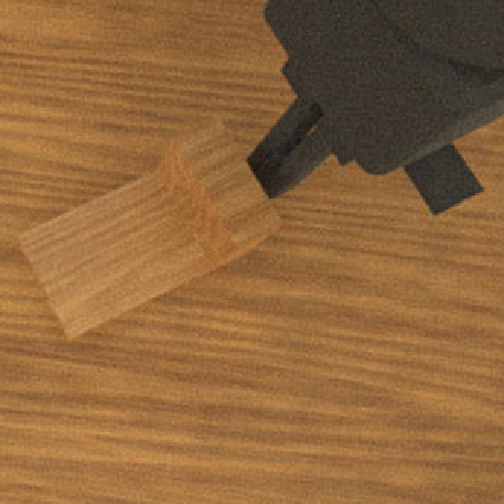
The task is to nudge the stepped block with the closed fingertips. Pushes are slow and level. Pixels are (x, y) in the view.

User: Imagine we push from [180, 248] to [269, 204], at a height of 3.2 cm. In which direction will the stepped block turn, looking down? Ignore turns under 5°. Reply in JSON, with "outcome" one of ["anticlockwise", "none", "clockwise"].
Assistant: {"outcome": "anticlockwise"}
